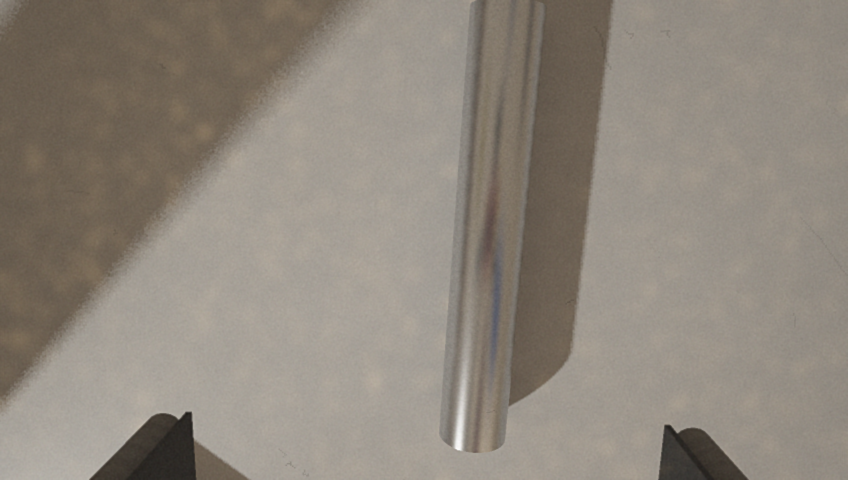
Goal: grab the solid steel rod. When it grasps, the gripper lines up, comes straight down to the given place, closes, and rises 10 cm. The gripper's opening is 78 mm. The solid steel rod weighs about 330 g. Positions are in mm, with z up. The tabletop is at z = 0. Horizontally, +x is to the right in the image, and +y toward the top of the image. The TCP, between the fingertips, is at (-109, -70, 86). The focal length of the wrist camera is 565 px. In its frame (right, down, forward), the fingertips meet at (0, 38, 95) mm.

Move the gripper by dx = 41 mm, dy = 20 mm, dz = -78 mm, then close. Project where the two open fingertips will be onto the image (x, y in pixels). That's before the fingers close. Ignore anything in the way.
(436, 250) and (701, 257)

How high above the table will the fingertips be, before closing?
9 mm

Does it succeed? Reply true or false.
true
